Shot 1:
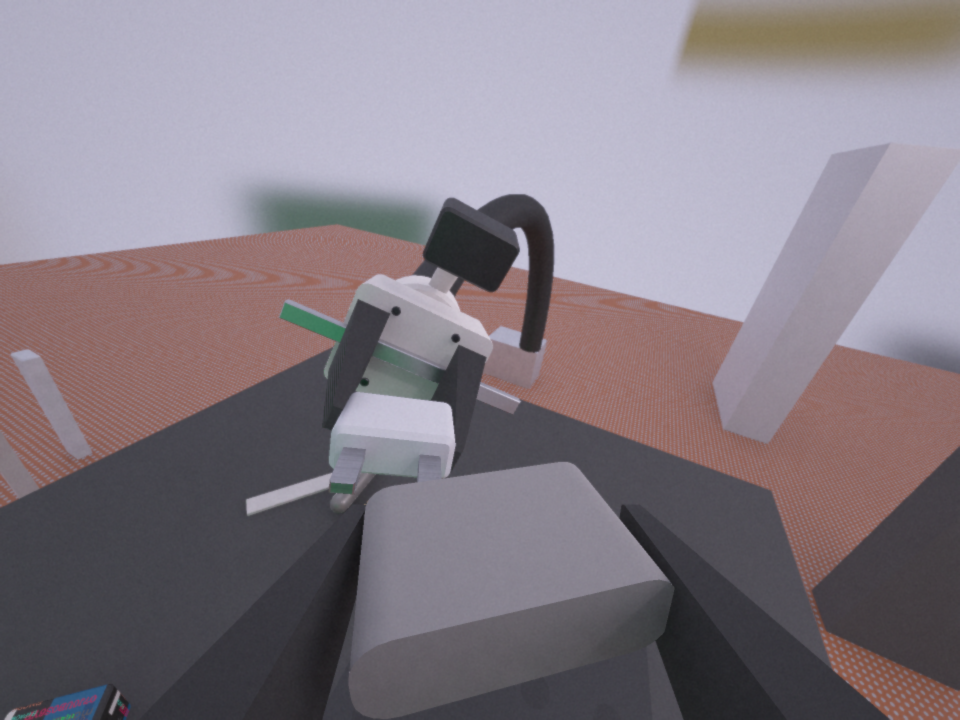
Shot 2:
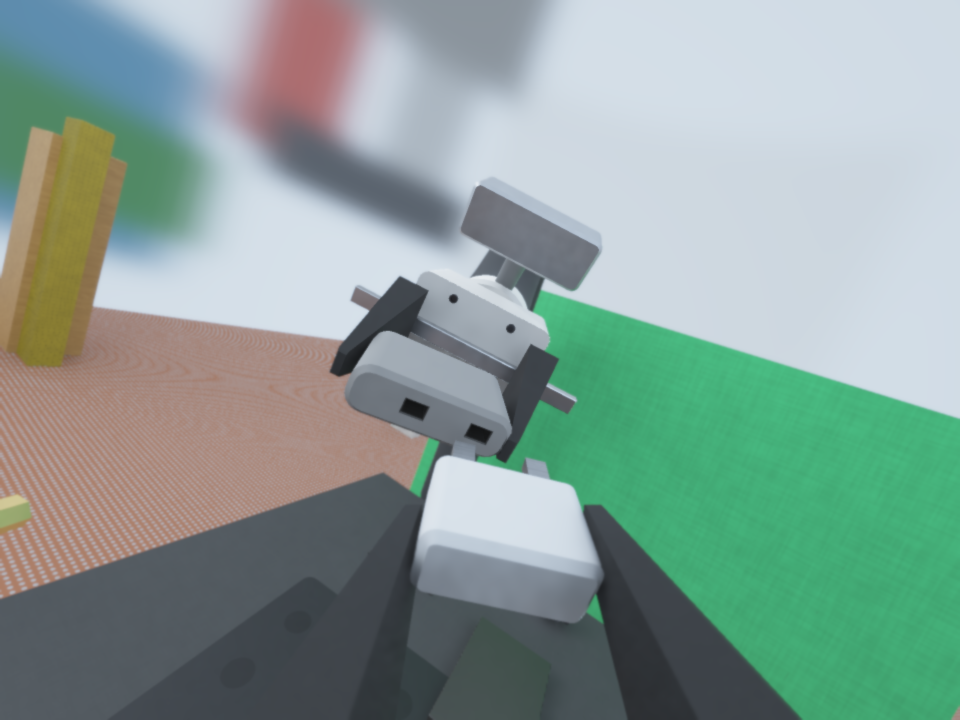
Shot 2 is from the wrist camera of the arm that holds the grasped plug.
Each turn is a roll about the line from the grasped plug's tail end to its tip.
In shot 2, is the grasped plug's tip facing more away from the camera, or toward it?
Away
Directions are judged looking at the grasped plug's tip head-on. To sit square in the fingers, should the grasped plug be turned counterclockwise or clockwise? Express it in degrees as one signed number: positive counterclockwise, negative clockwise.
-15.9
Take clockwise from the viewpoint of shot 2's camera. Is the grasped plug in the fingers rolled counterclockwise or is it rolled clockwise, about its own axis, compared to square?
Clockwise
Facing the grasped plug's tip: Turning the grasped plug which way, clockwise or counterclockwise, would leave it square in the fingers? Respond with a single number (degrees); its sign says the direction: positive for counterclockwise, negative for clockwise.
-15.9
